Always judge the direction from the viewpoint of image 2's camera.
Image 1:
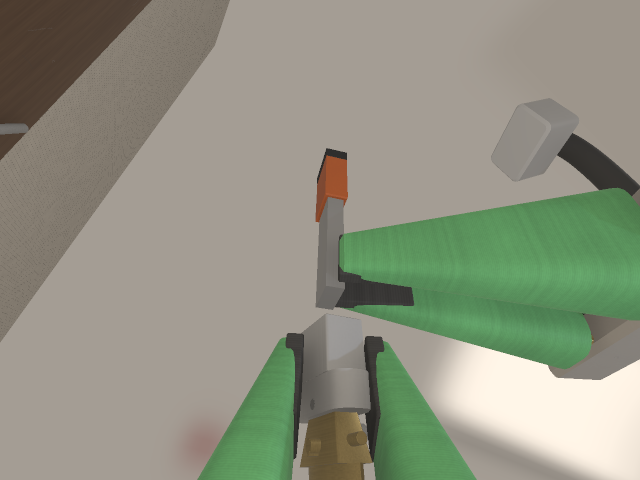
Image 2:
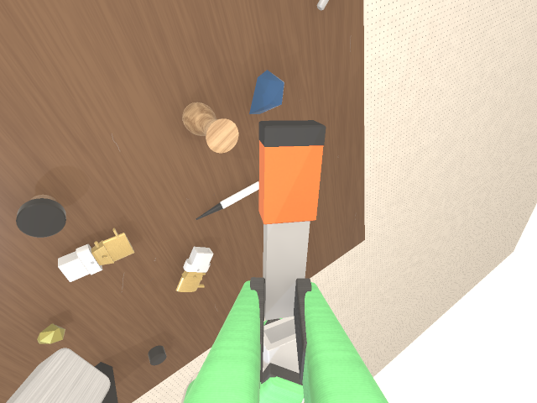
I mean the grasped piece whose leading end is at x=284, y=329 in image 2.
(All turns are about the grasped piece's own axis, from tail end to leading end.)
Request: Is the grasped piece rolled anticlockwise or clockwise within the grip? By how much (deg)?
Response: Anticlockwise, 25°
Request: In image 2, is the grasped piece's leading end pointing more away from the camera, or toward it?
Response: Toward
